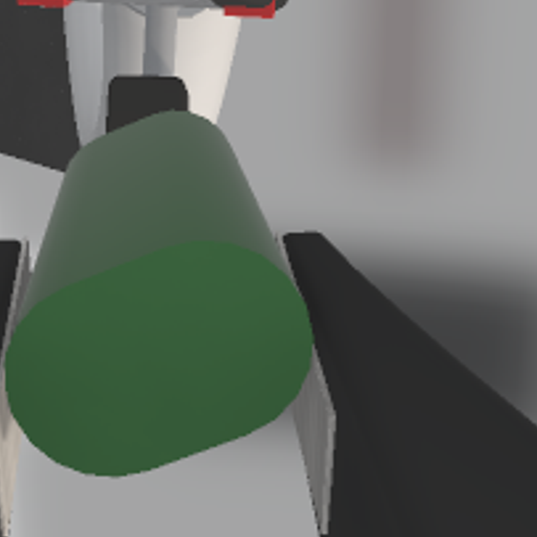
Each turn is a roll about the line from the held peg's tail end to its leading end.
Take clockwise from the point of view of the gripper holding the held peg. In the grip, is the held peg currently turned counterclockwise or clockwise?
Counterclockwise
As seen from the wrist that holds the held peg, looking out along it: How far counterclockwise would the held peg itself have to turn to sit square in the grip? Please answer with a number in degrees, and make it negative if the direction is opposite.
-21
